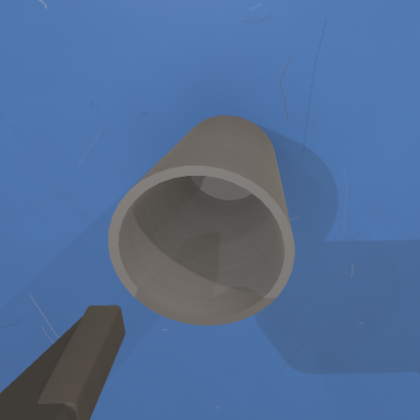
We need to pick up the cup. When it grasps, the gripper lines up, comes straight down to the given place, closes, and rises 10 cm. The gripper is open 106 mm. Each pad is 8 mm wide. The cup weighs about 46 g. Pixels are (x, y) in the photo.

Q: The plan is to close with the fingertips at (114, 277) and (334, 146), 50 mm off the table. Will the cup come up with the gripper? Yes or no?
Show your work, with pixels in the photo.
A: Way in: clear.
The fingers overlap it by 32 mm from their tips.
Width at the pads: 62 mm
Once gripped, the pads press on it head-on.
Weight: about 46 g
Center of mass: (217, 197), 4 mm horizontally from the middle of where it's gripped
The pads can hold that.
Answer: Yes
